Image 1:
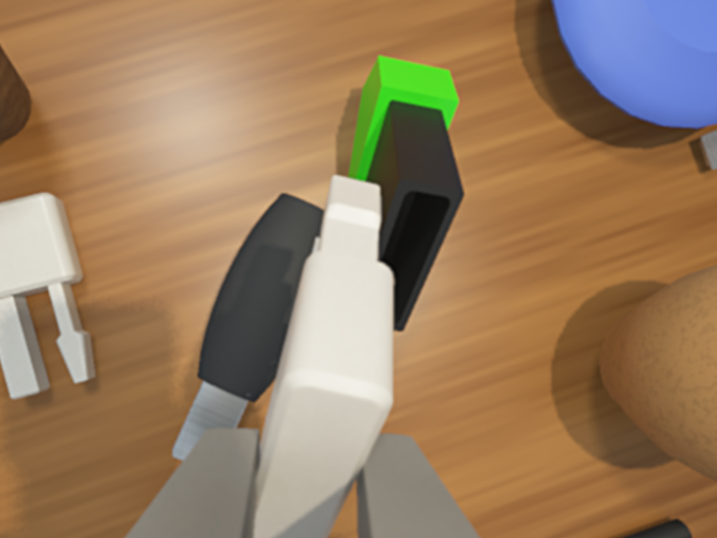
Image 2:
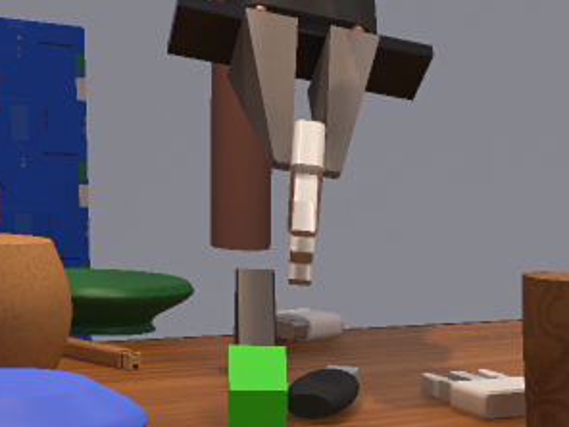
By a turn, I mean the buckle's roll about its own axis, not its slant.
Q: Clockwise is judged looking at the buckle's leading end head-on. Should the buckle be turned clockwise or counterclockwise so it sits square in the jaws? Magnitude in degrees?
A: 10.3 deg clockwise
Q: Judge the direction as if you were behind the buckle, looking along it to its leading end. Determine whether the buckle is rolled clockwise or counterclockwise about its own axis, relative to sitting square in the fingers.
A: clockwise
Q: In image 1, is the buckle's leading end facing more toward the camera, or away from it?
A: away
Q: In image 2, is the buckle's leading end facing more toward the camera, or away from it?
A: toward
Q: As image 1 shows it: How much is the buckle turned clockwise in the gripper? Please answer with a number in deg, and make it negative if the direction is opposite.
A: 10.3
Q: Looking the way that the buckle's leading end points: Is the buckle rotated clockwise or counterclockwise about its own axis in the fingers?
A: clockwise
